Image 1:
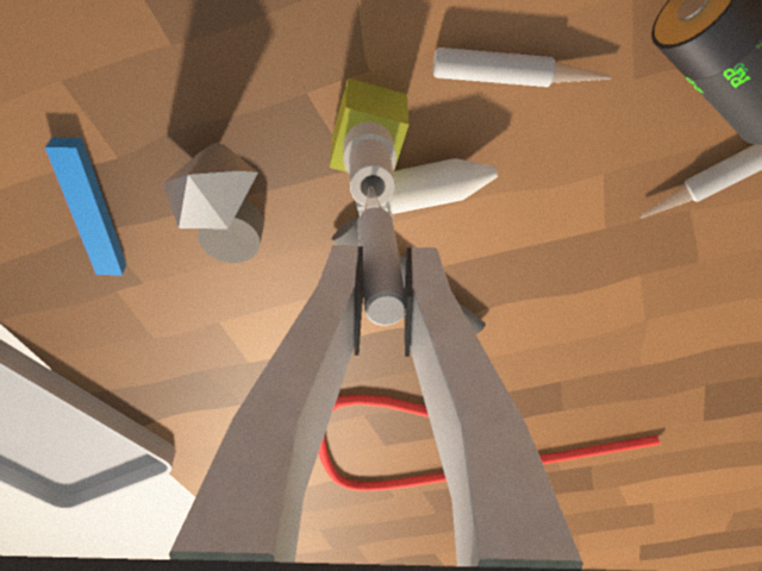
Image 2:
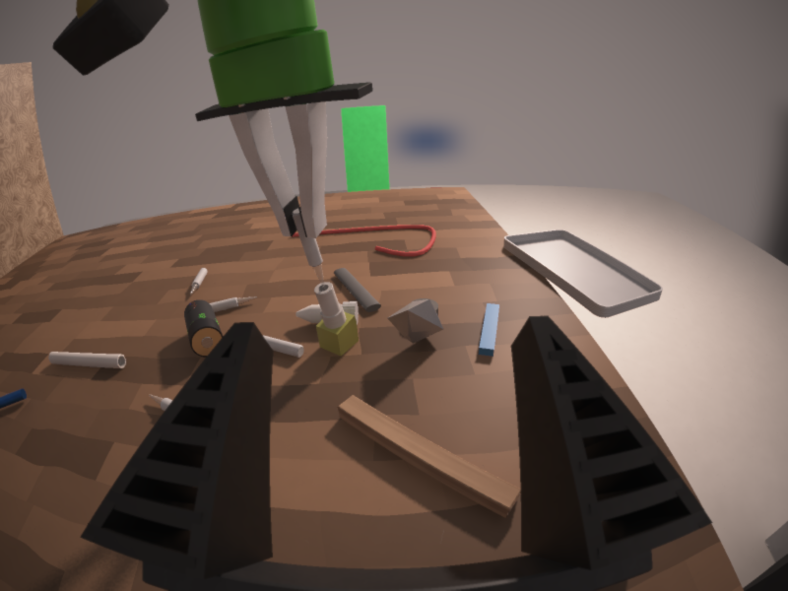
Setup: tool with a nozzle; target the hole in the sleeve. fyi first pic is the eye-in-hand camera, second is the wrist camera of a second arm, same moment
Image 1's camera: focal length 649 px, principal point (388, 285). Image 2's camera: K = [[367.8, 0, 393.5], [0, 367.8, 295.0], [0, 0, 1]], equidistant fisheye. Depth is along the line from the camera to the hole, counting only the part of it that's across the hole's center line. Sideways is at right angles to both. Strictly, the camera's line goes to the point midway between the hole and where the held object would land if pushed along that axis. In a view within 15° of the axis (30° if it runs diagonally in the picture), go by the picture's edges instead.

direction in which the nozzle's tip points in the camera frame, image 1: [-0.08, -0.57, 0.82]
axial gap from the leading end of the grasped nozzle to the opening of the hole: 0 mm
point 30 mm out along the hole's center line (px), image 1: (377, 228)
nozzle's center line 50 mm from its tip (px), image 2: (306, 233)

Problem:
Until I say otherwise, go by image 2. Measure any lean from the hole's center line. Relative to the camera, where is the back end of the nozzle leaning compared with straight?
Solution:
Away from the camera

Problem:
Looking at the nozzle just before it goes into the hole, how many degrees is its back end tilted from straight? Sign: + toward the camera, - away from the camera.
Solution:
-2°
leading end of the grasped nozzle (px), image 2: (324, 287)
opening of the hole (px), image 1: (372, 186)
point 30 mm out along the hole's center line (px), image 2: (312, 257)
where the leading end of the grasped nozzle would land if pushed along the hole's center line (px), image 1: (370, 187)
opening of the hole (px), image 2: (323, 287)

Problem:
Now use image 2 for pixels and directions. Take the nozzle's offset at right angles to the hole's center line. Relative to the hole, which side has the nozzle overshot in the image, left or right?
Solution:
Right

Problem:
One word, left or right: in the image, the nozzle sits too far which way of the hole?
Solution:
right
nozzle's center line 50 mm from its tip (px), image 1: (380, 268)
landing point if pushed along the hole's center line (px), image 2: (324, 287)
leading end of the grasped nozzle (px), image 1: (370, 188)
